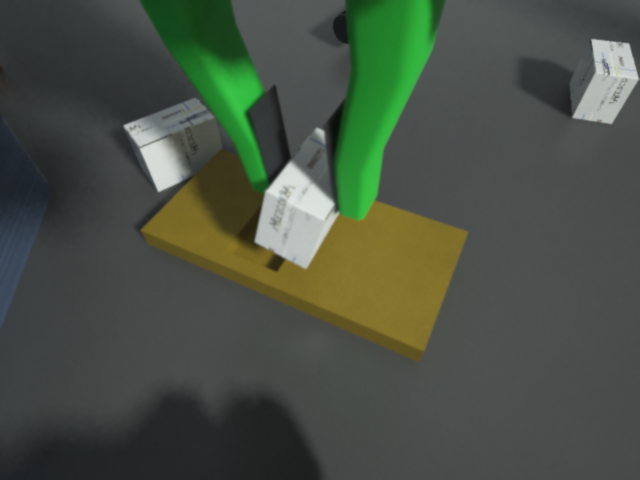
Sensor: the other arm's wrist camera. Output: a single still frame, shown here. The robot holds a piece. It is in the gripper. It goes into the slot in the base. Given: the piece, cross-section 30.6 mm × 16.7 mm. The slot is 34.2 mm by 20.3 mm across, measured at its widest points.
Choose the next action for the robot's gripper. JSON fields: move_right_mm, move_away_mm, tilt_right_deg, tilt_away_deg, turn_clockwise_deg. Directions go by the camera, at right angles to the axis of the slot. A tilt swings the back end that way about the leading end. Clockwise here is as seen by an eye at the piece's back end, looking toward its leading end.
{"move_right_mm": -8.7, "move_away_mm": 12.3, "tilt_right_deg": -15, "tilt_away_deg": 5, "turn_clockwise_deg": 2}

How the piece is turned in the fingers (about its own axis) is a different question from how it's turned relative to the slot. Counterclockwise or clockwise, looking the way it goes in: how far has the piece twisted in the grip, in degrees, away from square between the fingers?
counterclockwise, 4 degrees

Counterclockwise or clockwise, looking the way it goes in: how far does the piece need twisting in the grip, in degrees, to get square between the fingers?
clockwise, 4 degrees

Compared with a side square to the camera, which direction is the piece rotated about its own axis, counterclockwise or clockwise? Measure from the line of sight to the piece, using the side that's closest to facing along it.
Clockwise

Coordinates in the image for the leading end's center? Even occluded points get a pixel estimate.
(302, 221)

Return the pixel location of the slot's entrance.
(276, 225)

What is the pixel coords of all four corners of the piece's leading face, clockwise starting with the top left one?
(300, 181), (343, 203), (305, 268), (256, 242)

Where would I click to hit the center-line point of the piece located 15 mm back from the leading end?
(313, 189)

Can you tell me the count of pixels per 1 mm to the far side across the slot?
2.1

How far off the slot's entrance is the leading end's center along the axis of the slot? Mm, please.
14.5 mm

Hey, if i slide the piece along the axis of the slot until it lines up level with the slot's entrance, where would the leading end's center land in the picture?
(304, 250)

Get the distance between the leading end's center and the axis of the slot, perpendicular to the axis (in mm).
15.1
